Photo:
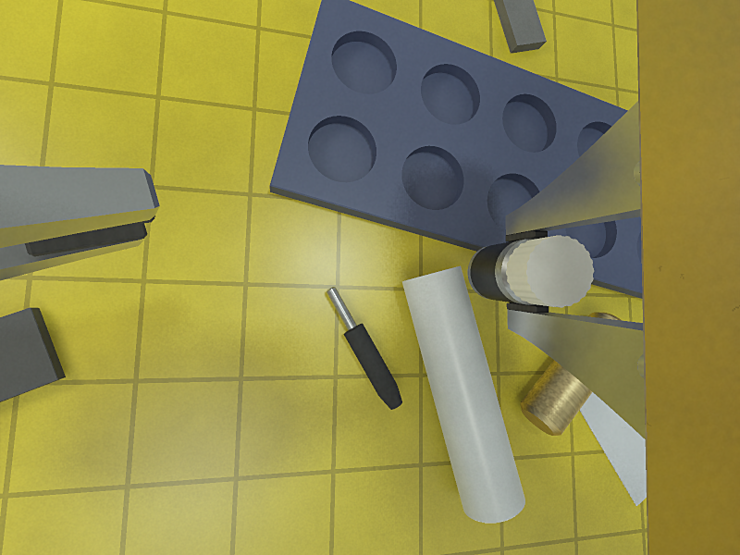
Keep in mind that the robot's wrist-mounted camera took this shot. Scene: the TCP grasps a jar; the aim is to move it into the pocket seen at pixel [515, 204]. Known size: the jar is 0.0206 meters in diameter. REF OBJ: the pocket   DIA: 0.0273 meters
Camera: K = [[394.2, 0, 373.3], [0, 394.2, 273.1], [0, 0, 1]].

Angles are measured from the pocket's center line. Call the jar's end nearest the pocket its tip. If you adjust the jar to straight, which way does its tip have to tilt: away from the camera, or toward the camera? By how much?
Toward the camera, 8 degrees

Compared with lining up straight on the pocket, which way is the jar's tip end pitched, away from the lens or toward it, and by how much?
Away from the lens, 8°

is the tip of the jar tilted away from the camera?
yes

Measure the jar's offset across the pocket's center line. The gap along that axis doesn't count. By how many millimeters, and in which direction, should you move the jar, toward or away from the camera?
29.2 mm away from the camera

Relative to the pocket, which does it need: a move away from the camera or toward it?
away

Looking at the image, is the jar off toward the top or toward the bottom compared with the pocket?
It's off toward the bottom of the image.

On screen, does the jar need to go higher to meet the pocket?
Yes

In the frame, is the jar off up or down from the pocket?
down

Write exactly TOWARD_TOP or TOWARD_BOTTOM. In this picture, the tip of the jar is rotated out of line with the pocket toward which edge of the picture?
TOWARD_TOP

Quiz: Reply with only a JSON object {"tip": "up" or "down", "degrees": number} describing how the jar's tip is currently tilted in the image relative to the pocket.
{"tip": "up", "degrees": 3}

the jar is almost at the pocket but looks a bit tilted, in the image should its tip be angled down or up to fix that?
its tip should be angled down.
